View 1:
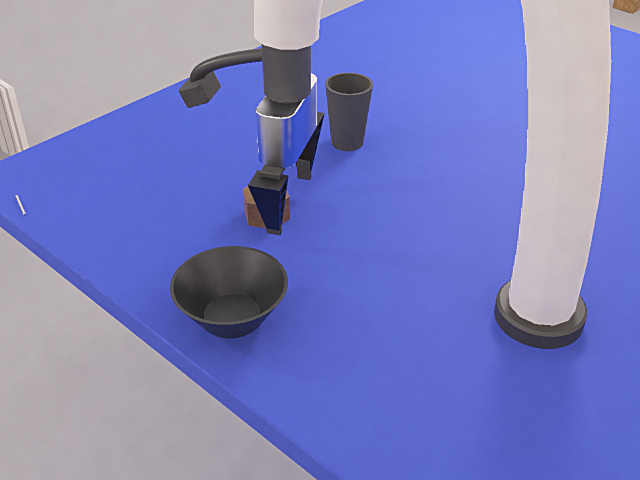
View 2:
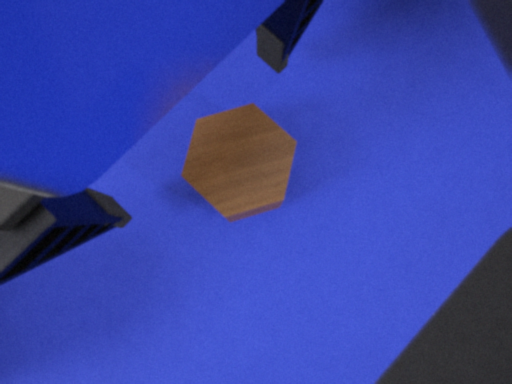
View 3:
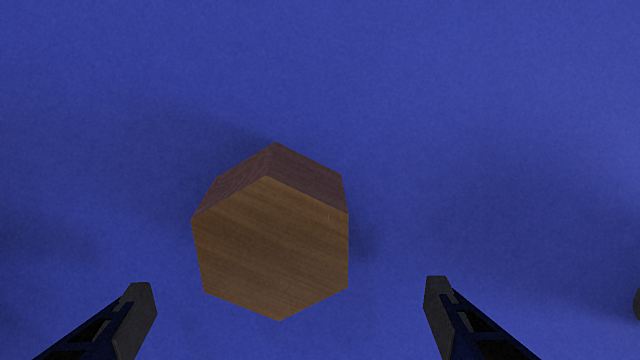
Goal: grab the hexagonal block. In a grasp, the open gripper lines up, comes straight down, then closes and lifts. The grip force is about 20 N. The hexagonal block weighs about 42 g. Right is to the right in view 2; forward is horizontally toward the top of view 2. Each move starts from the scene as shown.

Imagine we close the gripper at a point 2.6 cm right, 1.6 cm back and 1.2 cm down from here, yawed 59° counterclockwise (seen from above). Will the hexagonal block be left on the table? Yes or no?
No

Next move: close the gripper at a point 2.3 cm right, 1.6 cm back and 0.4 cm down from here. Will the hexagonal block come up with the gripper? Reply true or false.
true

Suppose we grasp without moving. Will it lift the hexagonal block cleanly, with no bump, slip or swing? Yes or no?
No
